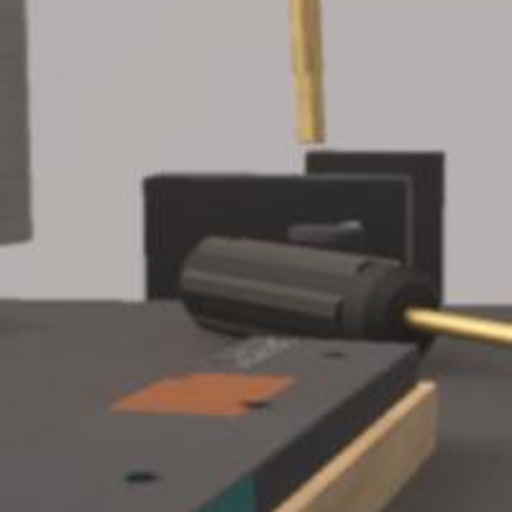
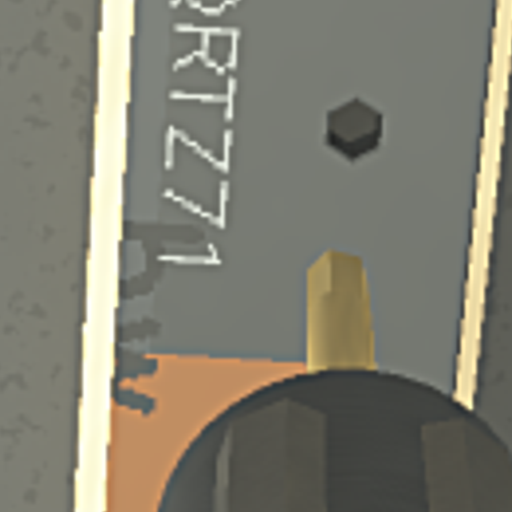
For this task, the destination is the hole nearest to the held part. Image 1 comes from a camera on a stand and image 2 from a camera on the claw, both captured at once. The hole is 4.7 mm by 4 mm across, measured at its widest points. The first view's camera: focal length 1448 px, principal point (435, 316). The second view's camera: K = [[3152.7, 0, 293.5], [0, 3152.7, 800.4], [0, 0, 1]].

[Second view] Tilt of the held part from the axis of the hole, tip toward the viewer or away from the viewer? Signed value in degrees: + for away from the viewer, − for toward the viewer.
+1
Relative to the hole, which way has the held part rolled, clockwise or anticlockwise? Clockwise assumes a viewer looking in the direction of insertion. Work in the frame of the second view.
anticlockwise
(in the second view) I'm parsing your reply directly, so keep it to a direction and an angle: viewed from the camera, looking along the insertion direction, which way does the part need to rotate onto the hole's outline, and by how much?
clockwise 20°
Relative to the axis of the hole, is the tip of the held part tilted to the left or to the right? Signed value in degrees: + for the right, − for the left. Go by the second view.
+3
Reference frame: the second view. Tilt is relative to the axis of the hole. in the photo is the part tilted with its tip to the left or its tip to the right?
right
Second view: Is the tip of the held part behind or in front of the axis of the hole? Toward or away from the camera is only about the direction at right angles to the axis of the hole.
behind
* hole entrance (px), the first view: (336, 354)
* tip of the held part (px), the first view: (312, 143)
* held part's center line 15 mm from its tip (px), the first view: (307, 38)
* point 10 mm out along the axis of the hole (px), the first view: (336, 288)
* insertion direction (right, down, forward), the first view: [-0.01, 0.99, 0.15]
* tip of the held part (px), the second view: (338, 278)
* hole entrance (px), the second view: (355, 130)
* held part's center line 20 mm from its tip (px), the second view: (340, 370)
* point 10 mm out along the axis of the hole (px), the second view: (364, 164)
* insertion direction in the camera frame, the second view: [-0.05, -0.44, 0.89]
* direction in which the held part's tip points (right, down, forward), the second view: [0.00, -0.44, 0.90]
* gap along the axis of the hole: 31.5 mm
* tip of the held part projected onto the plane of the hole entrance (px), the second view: (314, 157)
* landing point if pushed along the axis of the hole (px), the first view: (312, 356)
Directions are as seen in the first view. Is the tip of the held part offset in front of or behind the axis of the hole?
in front
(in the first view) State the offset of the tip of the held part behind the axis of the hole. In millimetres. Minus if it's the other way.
-1.4
